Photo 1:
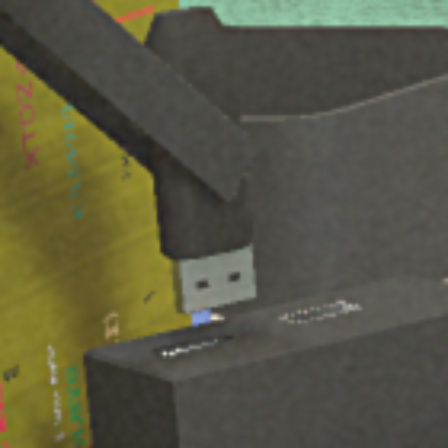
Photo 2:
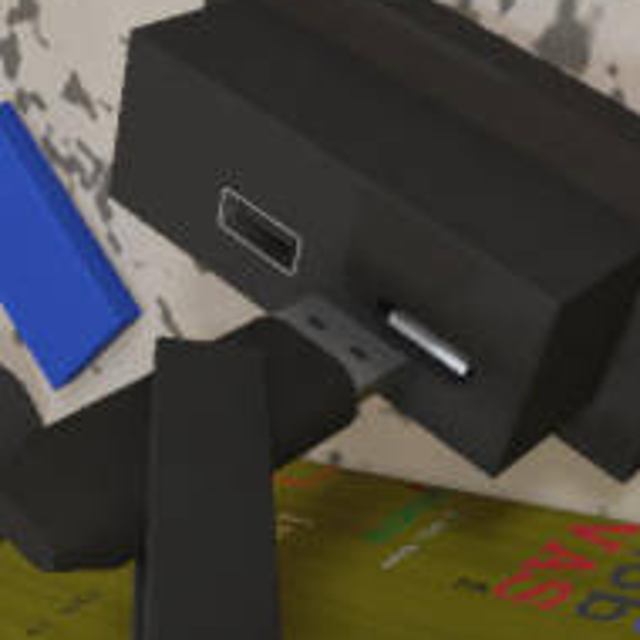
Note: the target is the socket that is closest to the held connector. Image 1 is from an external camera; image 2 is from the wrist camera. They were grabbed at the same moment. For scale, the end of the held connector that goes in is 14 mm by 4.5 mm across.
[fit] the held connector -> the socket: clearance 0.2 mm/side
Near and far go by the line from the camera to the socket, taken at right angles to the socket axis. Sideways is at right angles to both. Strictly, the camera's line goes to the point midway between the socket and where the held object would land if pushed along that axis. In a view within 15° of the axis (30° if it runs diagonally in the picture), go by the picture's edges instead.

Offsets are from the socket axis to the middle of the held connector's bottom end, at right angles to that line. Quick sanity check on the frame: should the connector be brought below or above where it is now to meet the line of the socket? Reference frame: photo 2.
Below

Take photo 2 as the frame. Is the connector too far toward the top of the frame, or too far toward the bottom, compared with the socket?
Too far toward the top

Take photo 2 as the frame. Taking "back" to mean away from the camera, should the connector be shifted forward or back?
forward

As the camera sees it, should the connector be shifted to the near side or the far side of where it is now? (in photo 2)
the near side
